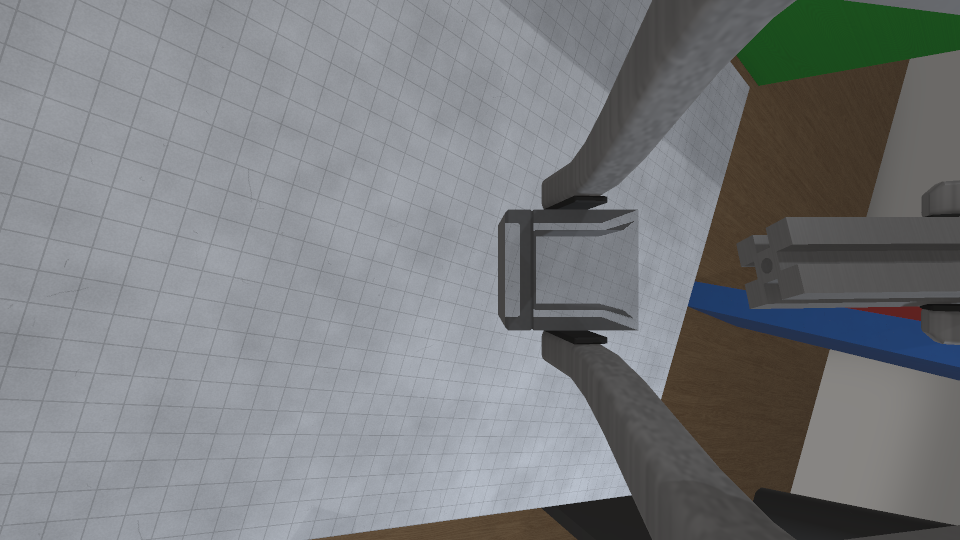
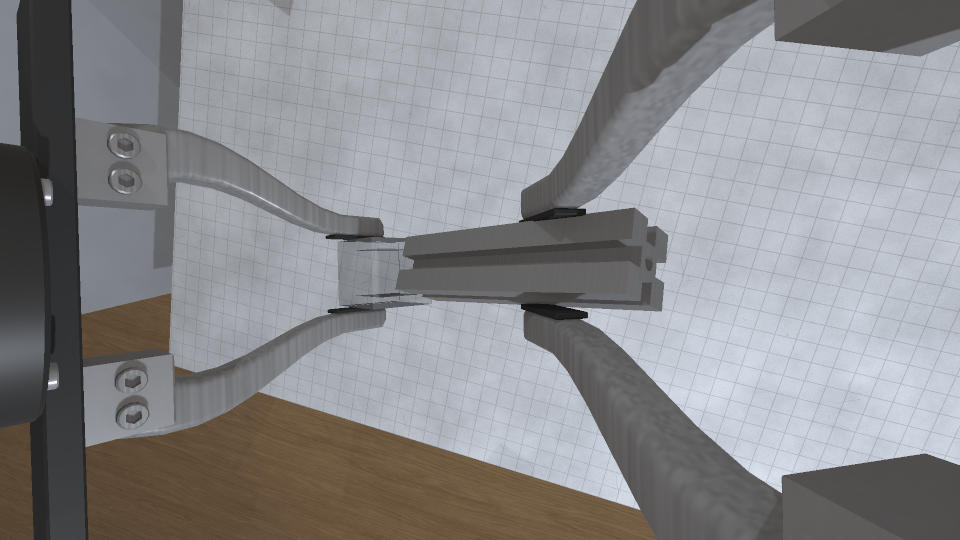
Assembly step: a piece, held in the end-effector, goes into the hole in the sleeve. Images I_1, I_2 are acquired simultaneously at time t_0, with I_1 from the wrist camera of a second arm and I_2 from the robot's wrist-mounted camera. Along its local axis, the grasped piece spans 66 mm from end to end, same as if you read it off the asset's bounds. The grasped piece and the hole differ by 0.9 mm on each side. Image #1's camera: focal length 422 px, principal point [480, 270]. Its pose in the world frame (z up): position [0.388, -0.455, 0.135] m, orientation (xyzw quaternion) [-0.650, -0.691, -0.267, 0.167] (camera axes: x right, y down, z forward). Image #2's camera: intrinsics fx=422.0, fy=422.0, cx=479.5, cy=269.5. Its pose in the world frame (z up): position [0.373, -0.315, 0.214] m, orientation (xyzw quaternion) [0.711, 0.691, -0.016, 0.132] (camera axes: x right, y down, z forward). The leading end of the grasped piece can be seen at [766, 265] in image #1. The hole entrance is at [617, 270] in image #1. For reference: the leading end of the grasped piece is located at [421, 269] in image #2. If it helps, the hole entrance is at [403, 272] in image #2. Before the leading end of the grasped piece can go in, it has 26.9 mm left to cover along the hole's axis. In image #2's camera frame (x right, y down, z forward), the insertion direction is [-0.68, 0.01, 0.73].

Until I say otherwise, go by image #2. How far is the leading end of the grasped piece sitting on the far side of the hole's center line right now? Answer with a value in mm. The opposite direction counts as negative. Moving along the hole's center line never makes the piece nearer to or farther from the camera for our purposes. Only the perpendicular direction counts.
-11

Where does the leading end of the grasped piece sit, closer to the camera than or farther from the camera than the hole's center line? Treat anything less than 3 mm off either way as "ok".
Closer
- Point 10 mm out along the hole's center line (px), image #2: [419, 272]

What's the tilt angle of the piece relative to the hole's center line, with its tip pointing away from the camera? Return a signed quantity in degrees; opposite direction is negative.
-2.4

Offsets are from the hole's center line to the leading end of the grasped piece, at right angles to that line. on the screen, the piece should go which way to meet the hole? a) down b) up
a

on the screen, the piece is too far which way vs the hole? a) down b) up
b

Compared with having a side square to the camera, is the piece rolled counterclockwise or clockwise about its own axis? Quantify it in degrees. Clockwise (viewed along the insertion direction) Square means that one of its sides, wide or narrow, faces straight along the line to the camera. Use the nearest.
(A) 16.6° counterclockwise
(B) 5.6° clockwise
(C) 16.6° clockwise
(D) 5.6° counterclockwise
C
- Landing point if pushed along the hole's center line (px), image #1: [636, 265]
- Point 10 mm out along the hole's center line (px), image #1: [660, 270]
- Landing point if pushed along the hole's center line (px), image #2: [375, 270]
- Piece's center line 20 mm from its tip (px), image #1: [859, 264]
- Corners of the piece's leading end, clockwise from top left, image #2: [406, 236], [445, 252], [436, 300], [395, 289]

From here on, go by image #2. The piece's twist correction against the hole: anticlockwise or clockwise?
The twist correction is anticlockwise.

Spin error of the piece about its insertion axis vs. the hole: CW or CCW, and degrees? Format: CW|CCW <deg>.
CW 16.3

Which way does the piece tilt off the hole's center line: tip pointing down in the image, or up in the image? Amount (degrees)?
0.6° down

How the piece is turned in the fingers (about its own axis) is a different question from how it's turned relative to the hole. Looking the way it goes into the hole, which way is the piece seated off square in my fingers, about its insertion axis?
Clockwise

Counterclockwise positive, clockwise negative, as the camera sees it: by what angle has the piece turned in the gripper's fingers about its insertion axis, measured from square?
-16.3°
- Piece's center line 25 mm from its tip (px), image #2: [484, 267]

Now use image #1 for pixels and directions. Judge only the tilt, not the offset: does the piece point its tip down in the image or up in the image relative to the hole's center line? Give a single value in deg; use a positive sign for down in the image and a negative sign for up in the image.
0.5
